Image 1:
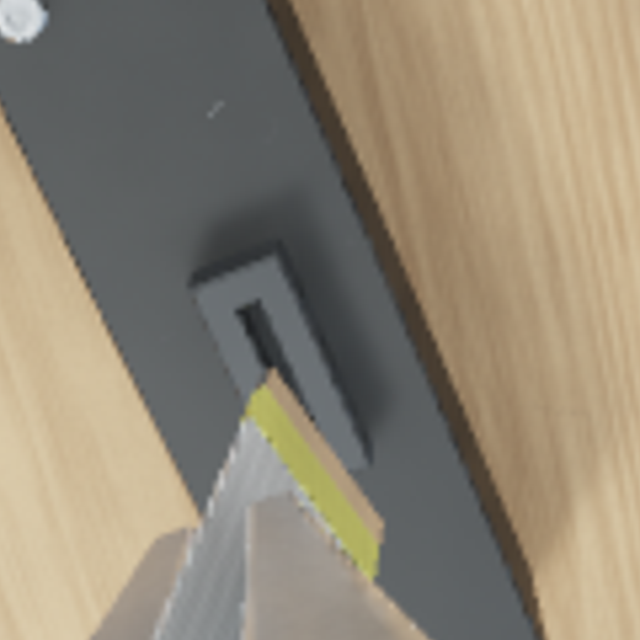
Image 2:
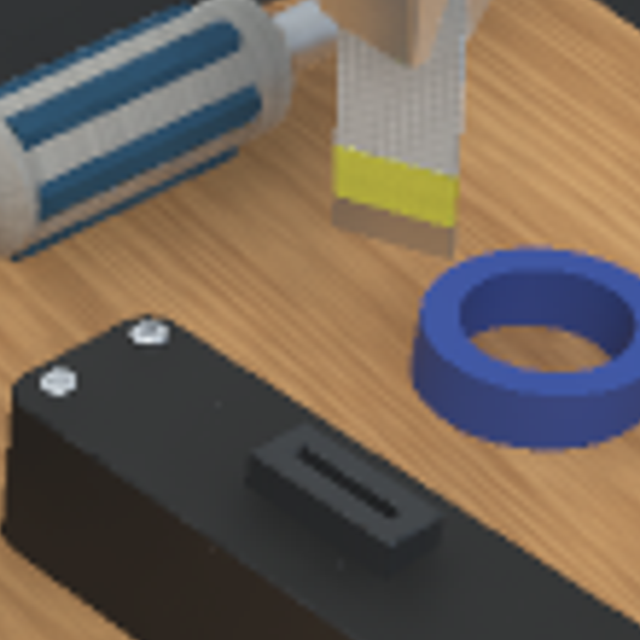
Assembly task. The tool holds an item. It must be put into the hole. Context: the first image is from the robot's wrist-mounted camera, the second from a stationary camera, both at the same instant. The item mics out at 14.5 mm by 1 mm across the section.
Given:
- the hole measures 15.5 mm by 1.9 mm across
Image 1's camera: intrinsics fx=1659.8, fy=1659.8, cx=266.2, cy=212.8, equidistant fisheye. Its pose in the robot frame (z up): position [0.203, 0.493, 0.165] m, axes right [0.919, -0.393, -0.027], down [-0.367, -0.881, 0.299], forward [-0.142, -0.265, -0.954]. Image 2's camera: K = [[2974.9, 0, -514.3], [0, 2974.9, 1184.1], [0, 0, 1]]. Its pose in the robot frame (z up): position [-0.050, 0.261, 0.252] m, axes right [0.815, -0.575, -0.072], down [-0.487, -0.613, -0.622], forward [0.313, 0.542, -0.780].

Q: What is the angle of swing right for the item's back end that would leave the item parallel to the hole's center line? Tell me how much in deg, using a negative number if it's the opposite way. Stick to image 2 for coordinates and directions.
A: 7.1
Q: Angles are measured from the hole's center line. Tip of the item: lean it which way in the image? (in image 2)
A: Left
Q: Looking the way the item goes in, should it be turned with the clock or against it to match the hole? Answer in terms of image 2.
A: With it
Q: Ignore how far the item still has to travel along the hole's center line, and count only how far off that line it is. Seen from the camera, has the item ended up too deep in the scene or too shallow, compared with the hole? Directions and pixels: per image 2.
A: Too deep
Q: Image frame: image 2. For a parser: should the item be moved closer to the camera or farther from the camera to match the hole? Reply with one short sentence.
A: It should be moved closer to the camera.
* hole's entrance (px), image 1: (282, 381)
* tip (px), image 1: (323, 449)
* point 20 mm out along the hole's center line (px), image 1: (277, 481)
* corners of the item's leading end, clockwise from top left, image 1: (261, 373), (272, 366), (383, 523), (372, 529)
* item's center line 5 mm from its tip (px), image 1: (315, 476)
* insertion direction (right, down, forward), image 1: [0.03, -0.30, 0.95]
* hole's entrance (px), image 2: (346, 480)
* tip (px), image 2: (392, 241)
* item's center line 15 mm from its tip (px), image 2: (398, 117)
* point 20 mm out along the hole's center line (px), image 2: (374, 334)
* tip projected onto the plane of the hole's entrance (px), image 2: (354, 443)
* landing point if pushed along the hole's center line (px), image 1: (321, 316)
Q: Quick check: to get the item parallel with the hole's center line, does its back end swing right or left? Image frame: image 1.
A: right
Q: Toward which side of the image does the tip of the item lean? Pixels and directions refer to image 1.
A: Right
